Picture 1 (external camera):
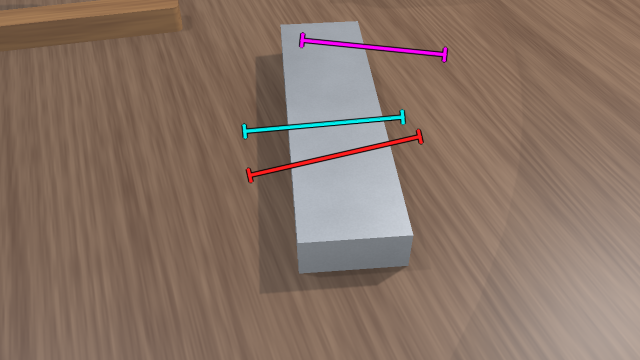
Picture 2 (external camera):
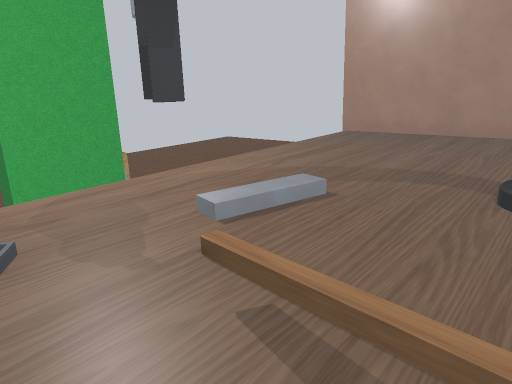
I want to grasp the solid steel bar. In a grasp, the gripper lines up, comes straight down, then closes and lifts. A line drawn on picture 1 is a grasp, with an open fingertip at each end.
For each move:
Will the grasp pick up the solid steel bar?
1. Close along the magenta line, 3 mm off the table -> No.
